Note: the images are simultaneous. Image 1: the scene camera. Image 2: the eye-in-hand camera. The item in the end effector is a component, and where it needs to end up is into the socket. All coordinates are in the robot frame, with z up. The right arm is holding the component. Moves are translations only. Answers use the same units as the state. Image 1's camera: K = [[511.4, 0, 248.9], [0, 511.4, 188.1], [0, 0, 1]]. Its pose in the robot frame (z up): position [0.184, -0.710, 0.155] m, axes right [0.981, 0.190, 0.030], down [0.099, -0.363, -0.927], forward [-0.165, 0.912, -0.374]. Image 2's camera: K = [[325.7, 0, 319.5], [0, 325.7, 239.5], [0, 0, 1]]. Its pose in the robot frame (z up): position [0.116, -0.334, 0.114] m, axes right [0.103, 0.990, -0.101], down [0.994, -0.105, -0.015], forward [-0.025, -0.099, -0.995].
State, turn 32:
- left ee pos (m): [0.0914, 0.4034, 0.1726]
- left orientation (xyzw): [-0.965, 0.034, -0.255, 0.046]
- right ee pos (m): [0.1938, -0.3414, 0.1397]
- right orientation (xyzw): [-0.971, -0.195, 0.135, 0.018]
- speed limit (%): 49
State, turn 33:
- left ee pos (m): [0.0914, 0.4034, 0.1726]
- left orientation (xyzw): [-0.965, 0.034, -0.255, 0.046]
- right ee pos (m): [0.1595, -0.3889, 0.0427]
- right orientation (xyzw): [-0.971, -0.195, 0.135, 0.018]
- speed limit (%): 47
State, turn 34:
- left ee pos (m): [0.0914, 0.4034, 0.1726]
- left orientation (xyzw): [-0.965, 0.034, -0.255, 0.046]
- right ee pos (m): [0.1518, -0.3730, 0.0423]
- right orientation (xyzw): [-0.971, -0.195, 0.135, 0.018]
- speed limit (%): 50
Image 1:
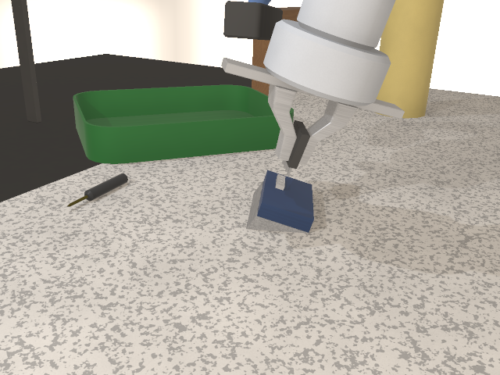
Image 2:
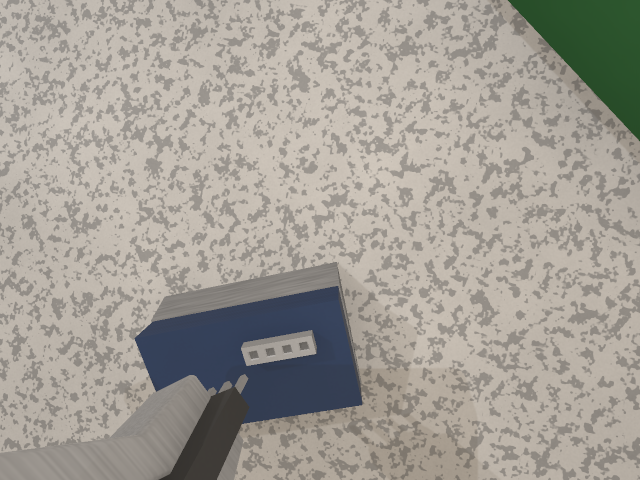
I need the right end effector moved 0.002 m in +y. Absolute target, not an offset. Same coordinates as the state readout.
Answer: [0.1518, -0.3710, 0.0423]
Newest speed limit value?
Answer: 50%
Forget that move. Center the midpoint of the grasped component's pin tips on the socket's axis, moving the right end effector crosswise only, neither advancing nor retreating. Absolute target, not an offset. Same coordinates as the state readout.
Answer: [0.1514, -0.3602, 0.0421]
